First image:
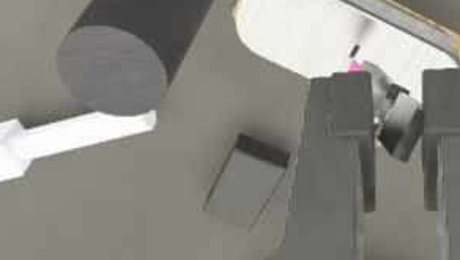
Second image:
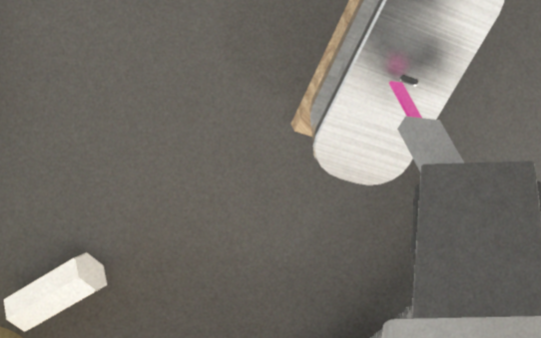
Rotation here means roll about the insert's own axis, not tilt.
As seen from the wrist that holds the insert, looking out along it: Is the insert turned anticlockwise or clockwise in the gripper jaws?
clockwise
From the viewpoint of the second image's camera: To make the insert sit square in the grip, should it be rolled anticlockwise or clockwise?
anticlockwise
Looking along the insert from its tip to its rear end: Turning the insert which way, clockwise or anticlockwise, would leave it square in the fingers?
clockwise
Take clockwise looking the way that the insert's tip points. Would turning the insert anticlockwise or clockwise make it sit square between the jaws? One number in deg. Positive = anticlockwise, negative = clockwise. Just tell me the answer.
29
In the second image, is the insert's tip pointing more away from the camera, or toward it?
away
